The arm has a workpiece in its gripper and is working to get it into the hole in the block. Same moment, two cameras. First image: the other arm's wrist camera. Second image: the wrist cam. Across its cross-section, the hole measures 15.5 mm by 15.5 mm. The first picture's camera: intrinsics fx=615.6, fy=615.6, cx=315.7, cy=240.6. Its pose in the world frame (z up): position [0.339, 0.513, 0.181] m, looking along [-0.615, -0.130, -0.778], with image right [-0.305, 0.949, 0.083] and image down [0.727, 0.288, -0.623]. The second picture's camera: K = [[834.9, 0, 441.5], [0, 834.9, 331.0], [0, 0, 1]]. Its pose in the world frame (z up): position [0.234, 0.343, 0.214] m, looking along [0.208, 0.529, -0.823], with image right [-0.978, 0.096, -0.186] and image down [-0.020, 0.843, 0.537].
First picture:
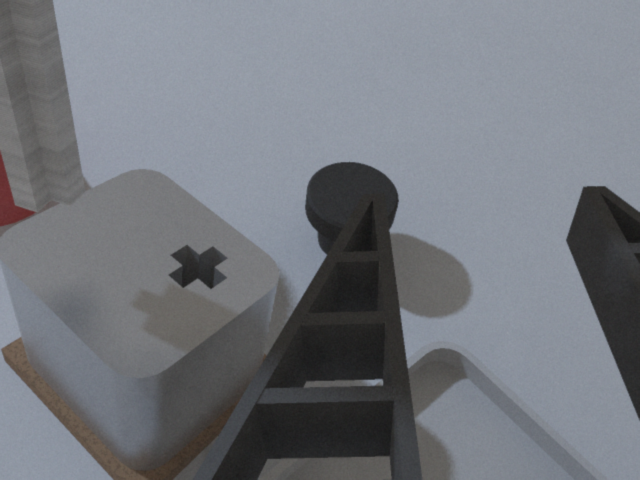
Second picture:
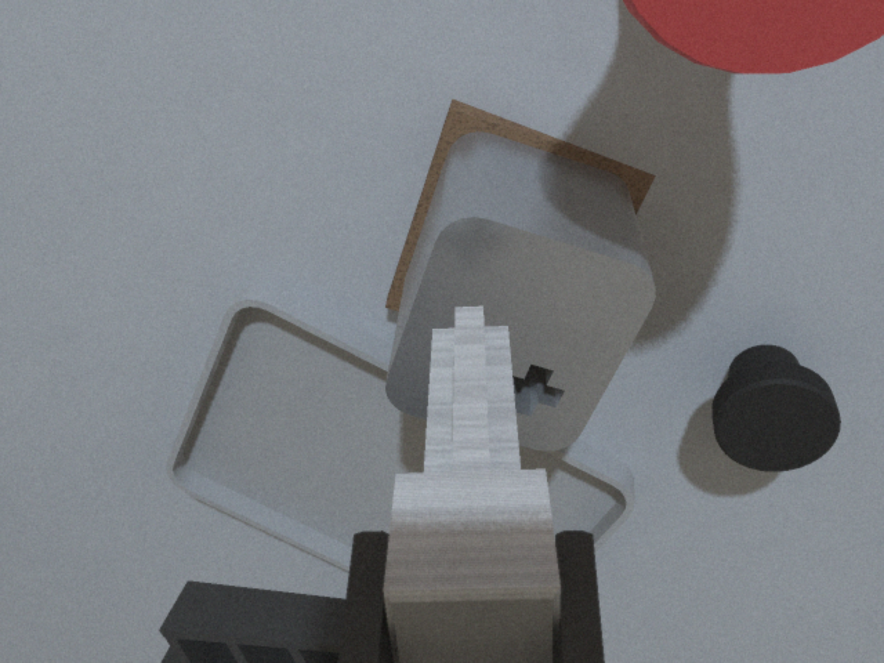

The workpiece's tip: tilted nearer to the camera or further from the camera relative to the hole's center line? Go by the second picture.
further
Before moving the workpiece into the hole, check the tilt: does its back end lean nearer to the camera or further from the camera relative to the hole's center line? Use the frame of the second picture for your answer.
nearer
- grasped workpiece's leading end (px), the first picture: (48, 189)
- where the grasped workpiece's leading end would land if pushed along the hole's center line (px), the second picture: (474, 282)
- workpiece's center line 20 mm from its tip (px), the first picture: (31, 111)
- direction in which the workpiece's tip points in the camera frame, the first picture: [-0.11, 0.74, 0.66]
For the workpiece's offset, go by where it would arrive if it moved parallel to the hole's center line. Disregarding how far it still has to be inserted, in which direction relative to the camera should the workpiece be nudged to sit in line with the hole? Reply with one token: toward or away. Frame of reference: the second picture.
away
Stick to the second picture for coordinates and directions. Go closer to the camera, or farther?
Farther.
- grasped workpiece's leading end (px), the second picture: (470, 339)
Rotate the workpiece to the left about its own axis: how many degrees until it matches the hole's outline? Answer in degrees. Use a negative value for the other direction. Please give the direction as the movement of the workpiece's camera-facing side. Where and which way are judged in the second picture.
-21
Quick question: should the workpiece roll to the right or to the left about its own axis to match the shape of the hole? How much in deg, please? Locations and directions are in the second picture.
21 degrees right
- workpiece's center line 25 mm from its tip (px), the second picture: (471, 413)
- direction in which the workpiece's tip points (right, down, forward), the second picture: [0.02, -0.52, 0.86]
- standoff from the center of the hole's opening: 22.0 mm
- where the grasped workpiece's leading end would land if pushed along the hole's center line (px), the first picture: (60, 255)
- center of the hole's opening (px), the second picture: (531, 390)
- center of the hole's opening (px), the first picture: (198, 266)
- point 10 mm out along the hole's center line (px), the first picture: (200, 239)
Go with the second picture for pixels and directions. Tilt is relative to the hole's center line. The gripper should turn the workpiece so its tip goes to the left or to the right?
So the tip goes to the right.
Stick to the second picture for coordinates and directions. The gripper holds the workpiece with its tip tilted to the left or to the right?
The tip is tilted to the left.
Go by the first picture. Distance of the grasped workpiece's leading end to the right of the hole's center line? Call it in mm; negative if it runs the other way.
-33.4
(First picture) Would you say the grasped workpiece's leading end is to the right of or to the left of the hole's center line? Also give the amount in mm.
33.4 mm left
